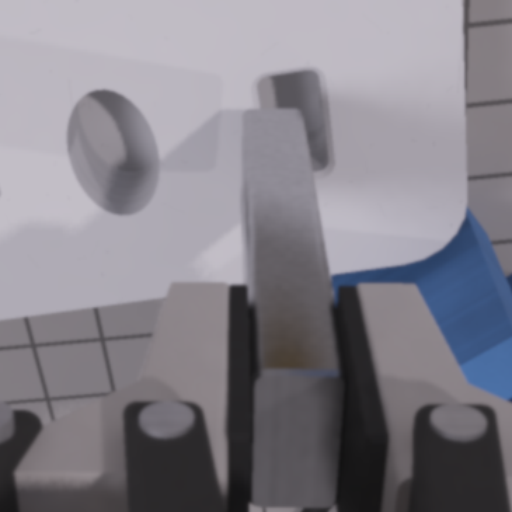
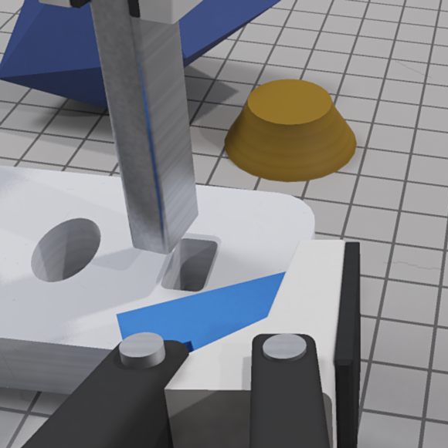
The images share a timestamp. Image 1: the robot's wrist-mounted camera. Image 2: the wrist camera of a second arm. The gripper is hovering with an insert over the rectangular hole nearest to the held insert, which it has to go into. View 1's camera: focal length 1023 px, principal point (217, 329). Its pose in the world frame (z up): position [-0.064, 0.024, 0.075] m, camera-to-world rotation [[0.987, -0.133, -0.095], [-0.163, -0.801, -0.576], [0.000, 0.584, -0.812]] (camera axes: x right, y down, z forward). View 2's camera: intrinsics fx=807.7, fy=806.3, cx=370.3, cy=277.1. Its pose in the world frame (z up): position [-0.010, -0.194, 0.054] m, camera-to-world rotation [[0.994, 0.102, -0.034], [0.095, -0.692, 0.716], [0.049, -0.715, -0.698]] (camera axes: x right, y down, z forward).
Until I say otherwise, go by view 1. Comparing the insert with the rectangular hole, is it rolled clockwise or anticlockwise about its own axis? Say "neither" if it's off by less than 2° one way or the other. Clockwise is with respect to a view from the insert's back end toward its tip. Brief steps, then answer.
Across its tip, its midline runs from (244, 160) to (298, 160)
Matched to the rectangular hole, that would run from (244, 164) to (298, 156)
So it's rolled about 9° clockwise
Answer: Clockwise
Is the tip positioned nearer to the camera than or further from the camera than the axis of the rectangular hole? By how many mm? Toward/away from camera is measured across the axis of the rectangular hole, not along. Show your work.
View 1: tip at (271, 160), rectangular hole at (294, 127)
View 2: tip at (166, 230), rectangular hole at (189, 261)
Let g be the gap along the axis, d the offset away from view 1's camera, and s the offset to the right in view 1
s ≈ -4.4 mm
In view 1 it looks 4.6 mm out along the axis: 0.42 g + 0.91 d + 0.03 s = 4.6
In view 2 it looks 8.1 mm out along the axis: 0.74 g - 0.63 d - 0.24 s = 8.1
Solving: g = 10.0 mm, d = 0.6 mm
Answer: 0.6 mm further
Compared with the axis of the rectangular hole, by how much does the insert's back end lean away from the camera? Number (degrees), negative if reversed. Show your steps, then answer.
If it were straight, the insert would be seen about 27° from end-on
It's seen about 23° from end-on
Its back end leans 27 - 23 = 4° nearer to the camera, so its tip points further from the camera
Answer: -4
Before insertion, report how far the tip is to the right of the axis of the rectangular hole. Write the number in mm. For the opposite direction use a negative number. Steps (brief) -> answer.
Tip at (271, 160), rectangular hole at (294, 127)
Gap along the axis ≈ 10.0 mm
Pushed straight in, it lands at (268, 134)
Its miss has a component of 25.9 px to the left
Scale that way ≈ 5.89 px/mm
Offset = 25.9 / 5.89 = 4.4 mm
Answer: -4.4
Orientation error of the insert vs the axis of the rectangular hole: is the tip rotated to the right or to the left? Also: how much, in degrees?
0°
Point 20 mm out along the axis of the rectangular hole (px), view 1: (301, 182)
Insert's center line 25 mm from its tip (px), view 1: (277, 229)
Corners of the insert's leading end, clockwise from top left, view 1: (245, 110), (300, 110), (296, 208), (243, 207)
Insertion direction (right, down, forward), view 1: [0.00, -0.58, 0.81]
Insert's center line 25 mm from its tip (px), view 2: (154, 141)
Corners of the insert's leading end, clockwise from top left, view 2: (165, 207), (198, 214), (168, 255), (133, 247)
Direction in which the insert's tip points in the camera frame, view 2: [-0.06, 0.76, 0.65]
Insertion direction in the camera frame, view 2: [-0.05, 0.71, 0.70]
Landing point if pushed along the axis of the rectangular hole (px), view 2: (171, 260)
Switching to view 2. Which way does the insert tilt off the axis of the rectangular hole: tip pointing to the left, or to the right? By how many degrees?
1° left
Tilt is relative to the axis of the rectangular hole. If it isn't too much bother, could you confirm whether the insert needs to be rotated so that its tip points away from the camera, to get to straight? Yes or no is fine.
Yes
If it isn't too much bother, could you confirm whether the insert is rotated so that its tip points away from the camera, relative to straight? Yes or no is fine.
No
